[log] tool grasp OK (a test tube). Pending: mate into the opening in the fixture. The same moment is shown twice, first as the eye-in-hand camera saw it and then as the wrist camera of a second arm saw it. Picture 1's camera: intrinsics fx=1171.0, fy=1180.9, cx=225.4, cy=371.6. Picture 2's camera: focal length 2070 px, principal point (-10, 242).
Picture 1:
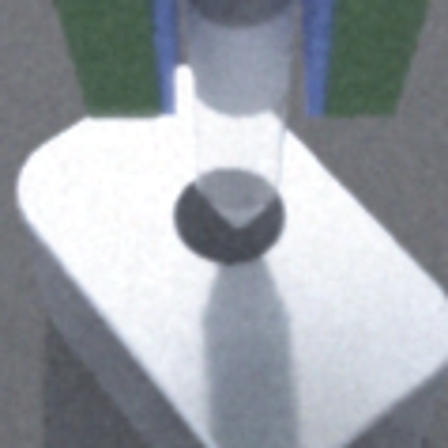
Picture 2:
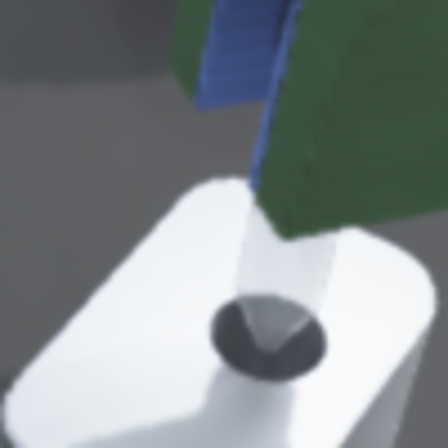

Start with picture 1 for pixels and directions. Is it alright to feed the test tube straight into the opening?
Yes. It's lined up and straight, so guide it straight in.
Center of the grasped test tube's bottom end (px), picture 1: (238, 218)
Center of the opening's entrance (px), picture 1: (229, 214)
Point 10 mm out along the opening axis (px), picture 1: (228, 159)
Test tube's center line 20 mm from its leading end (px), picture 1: (239, 98)
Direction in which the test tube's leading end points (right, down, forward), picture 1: [0.01, 0.43, 0.90]
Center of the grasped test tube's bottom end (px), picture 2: (267, 343)
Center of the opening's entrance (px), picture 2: (268, 336)
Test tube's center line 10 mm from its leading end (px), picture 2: (282, 275)
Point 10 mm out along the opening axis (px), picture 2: (283, 268)
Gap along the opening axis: 0 mm
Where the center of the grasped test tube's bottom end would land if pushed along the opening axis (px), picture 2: (267, 344)
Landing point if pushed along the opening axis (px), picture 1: (238, 219)

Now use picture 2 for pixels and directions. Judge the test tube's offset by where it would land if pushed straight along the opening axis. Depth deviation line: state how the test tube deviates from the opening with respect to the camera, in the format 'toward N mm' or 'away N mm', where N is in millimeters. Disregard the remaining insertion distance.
toward 1 mm

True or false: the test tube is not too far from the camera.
True

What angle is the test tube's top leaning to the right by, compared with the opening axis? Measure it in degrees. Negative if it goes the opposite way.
0
